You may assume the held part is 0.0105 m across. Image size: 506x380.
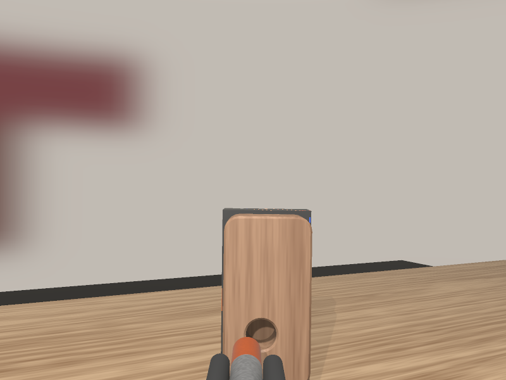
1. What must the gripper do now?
Shift the held part 5.8 mm right. Then guide it straight in.
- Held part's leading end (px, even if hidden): x=246, y=350
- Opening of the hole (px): x=261, y=335
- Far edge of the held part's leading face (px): x=247, y=364
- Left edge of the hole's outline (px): x=245, y=335
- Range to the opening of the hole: 20.2 cm
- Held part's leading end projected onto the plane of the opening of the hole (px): x=247, y=336
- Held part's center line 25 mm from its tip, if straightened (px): x=246, y=377
